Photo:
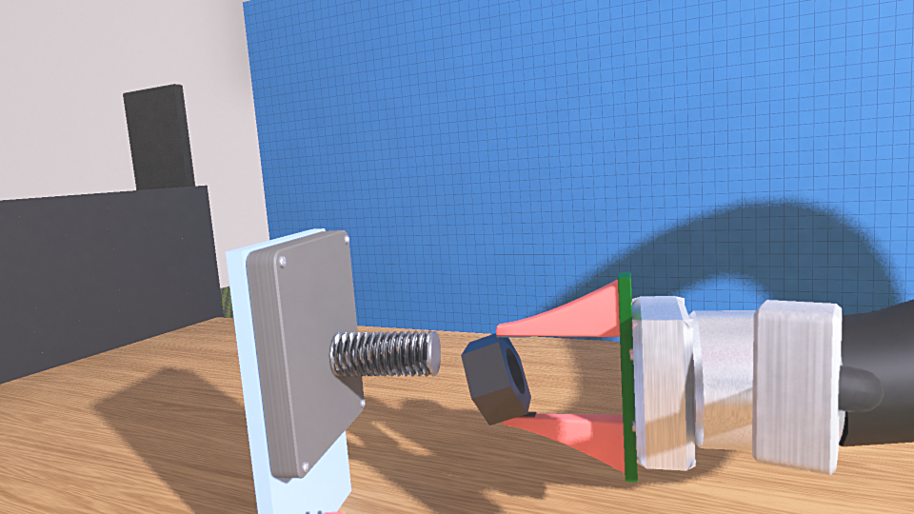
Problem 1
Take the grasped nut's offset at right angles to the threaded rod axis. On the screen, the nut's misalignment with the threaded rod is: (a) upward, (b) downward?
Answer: (b) downward
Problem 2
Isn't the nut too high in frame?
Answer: No
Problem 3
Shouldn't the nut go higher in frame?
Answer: Yes
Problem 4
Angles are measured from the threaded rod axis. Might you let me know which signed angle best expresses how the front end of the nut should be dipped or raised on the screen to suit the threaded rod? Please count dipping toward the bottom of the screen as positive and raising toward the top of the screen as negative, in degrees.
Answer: -17°
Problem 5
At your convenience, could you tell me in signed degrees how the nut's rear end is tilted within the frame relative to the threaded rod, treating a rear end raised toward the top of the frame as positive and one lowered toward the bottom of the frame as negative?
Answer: +17°
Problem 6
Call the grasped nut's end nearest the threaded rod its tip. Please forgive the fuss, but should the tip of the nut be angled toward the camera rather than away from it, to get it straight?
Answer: Yes
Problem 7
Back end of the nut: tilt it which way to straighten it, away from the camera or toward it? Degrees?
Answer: Away from the camera, 6°
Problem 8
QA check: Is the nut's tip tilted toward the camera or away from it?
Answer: The tip is tilted 6° away from the camera.
